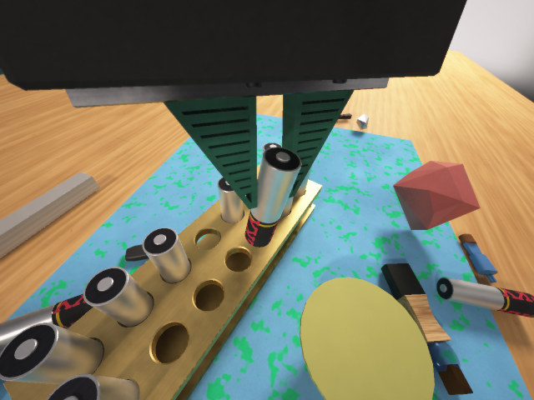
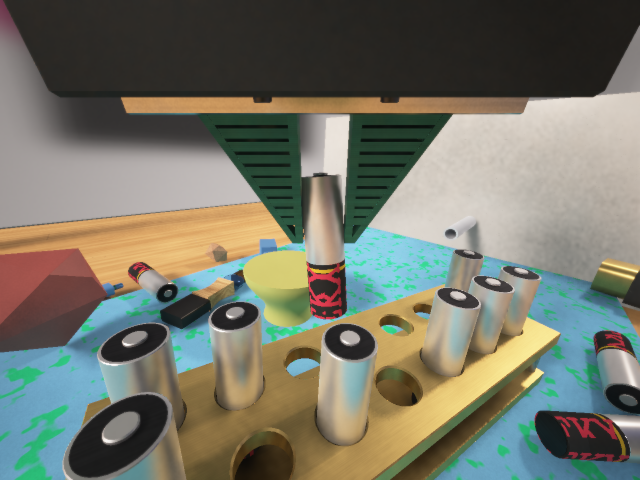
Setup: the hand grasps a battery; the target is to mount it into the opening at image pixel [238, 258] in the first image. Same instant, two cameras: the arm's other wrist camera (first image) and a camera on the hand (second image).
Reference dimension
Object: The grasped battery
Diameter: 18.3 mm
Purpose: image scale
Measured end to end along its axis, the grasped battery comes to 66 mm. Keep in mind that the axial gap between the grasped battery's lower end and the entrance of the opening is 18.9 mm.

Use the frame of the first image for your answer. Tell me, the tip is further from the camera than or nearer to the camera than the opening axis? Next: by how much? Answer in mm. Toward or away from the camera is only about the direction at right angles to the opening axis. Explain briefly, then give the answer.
The first image: tip at [258, 235], opening at [238, 258]
The second image: tip at [328, 309], opening at [355, 340]
Let g be the gap along the axis, d the offset away from the first image's camera, and s the offset to the right in the first image
s ≈ 13.8 mm
In the first image it looks 13.7 mm out along the axis: 0.47 g + 0.88 d - 0.08 s = 13.7
In the second image it looks 11.9 mm out along the axis: 0.77 g - 0.63 d + 0.12 s = 11.9
Solving: g = 18.8 mm, d = 6.8 mm
Final answer: Further, 6.8 mm
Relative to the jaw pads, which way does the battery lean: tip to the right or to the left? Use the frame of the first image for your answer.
Left
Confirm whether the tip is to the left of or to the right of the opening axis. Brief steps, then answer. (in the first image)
Tip at [258, 235], opening at [238, 258]
Gap along the axis ≈ 18.9 mm
Pushed straight in, it lands at [257, 249]
Its miss has a component of 18.9 px to the right
Scale that way ≈ 1.38 px/mm
Offset = 18.9 / 1.38 = 13.7 mm
Final answer: Right
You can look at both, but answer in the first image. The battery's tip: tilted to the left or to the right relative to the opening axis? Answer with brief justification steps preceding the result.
Tip at [258, 235]
50 mm back along its center line: [275, 182]
If it were straight, that would be at [261, 179]
The difference has a component of 13.2 px to the right
At about 1.97 px/mm, that's 13.2 / 1.97 = 6.7 mm
Its rear end leans asin(6.7 / 50) = 8° that way, so its tip points to the left
Final answer: Left
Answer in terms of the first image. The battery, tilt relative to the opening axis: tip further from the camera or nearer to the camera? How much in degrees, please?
Further, 1°
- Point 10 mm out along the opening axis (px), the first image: [237, 251]
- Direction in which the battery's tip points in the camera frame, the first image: [-0.20, 0.66, 0.72]
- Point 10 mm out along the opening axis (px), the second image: [357, 324]
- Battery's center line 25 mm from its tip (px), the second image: [325, 262]
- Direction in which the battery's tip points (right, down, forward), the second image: [0.06, 0.97, 0.25]
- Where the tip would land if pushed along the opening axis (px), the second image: [326, 340]
